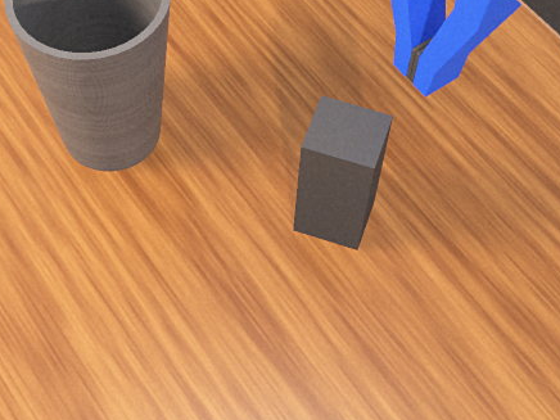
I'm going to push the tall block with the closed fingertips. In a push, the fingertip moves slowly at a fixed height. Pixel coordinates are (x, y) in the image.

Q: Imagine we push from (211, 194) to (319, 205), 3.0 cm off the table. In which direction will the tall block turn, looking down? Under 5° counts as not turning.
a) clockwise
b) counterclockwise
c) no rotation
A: b
